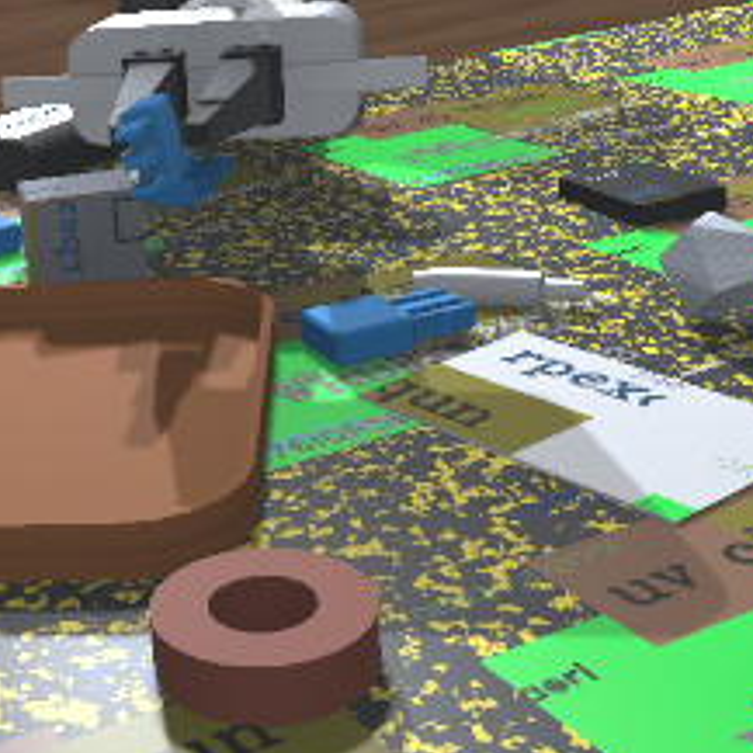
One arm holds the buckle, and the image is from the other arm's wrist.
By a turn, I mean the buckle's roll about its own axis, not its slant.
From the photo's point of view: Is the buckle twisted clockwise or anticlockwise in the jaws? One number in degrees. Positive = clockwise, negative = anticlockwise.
-15

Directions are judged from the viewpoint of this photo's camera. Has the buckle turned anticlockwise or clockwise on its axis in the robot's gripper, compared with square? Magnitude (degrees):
15° anticlockwise

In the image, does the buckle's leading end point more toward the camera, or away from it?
Toward
